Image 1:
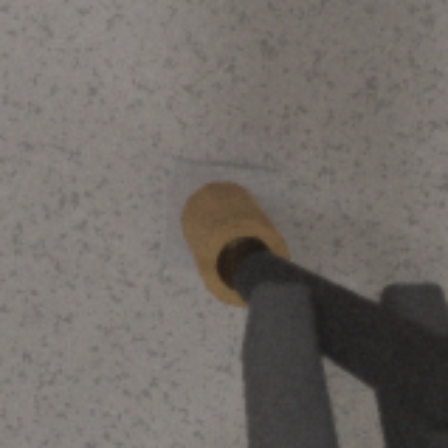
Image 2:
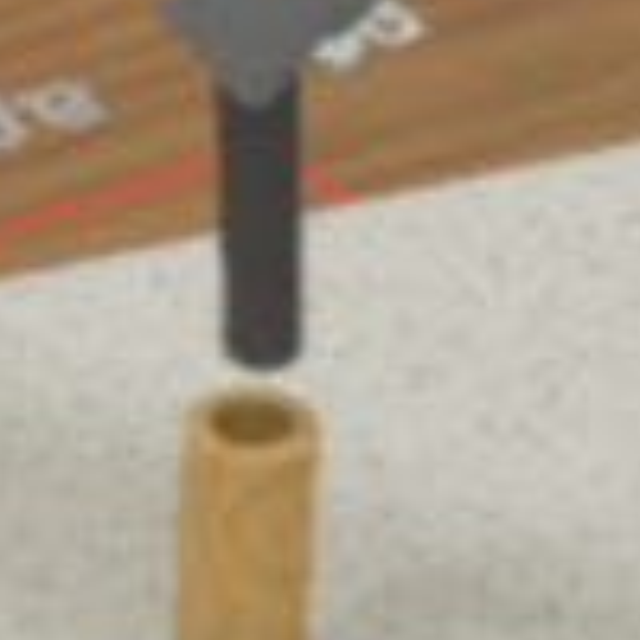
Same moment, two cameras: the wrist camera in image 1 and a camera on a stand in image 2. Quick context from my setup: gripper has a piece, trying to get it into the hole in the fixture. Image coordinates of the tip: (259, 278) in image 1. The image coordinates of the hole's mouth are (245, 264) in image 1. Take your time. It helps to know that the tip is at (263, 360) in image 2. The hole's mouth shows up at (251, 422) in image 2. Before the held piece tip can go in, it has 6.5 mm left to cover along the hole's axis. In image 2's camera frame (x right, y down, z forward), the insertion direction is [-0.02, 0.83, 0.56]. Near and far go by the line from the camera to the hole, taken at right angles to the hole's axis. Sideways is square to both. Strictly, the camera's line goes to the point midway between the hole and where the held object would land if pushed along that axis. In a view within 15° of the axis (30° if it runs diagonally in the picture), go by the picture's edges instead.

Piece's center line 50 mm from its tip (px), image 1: (380, 347)
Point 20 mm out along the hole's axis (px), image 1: (267, 304)
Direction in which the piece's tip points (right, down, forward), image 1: [-0.08, -0.18, 0.98]
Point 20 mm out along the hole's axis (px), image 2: (261, 242)
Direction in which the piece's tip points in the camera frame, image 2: [0.05, 0.90, 0.44]
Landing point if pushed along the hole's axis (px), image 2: (260, 418)
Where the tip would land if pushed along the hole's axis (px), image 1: (253, 266)
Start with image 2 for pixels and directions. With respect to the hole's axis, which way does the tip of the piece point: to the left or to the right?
Right
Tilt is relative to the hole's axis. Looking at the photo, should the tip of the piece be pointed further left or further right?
It should be pointed further left.
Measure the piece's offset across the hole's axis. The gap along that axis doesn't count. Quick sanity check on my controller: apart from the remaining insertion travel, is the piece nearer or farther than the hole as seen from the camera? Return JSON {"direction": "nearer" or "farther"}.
{"direction": "farther"}
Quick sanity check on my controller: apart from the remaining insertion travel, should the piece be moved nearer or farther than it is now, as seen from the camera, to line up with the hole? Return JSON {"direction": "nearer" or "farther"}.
{"direction": "nearer"}
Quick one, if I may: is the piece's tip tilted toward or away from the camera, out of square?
Toward
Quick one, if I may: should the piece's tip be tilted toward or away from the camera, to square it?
Away
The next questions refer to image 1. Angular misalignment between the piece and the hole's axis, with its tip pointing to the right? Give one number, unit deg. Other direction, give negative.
-8
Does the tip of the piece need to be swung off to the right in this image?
Yes.
